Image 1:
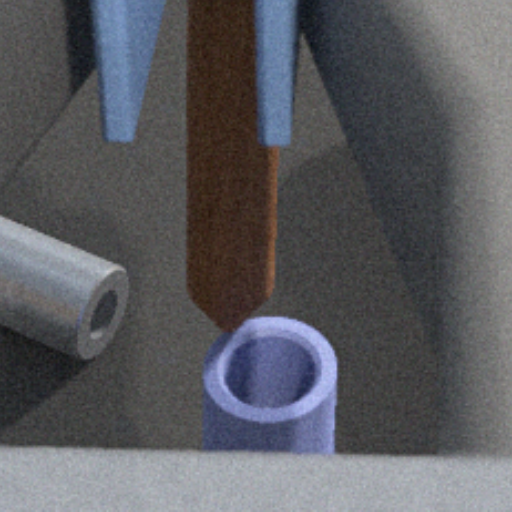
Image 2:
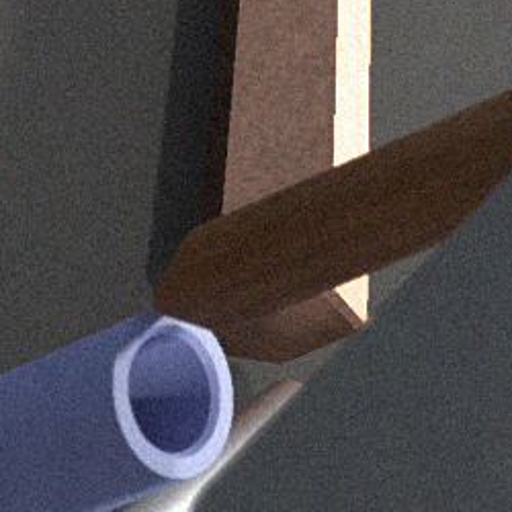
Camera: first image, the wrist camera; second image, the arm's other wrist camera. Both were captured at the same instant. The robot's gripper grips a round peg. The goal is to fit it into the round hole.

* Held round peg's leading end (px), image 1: [229, 323]
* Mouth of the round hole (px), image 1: [269, 367]
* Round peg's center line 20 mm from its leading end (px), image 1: [232, 131]
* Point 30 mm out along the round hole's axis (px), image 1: [277, 63]
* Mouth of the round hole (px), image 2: [175, 389]
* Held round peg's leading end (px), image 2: [163, 300]
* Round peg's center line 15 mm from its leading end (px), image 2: [346, 222]
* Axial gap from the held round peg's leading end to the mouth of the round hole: 0.2 mm
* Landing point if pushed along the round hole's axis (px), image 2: [161, 301]
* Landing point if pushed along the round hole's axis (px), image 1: [229, 324]
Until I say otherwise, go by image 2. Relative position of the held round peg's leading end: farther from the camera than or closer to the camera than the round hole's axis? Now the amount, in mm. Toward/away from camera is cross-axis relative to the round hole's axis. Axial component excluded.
1.1 mm farther
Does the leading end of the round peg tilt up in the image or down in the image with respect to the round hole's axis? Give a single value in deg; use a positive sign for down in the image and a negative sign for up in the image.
0
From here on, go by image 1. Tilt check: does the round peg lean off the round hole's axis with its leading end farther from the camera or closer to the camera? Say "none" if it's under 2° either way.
none
